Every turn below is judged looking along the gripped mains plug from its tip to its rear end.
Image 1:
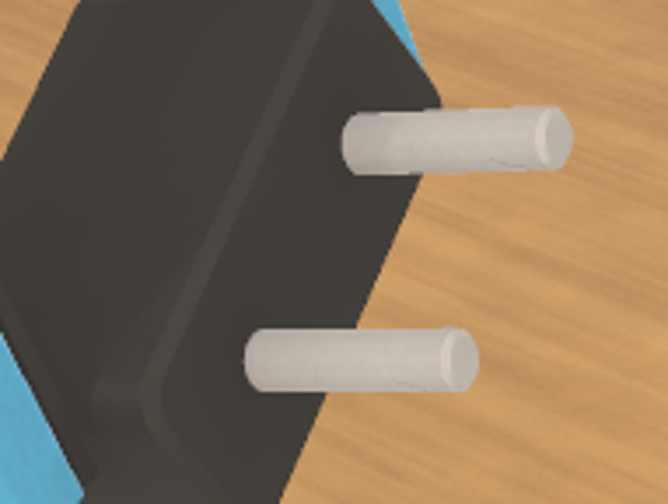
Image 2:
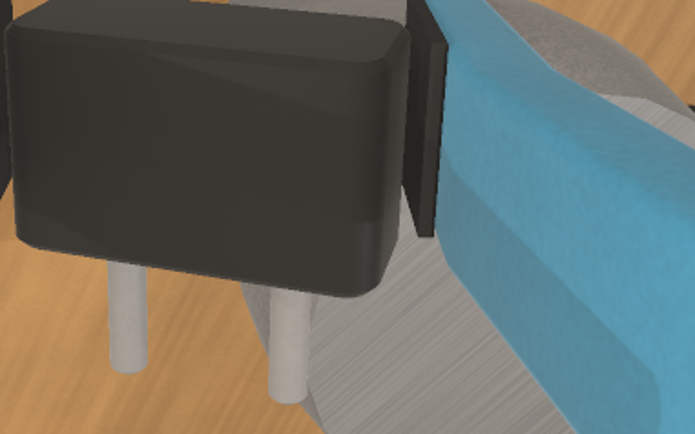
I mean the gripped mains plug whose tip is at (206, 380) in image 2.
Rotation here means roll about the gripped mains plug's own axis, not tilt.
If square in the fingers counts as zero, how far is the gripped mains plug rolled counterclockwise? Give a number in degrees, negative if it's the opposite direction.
17
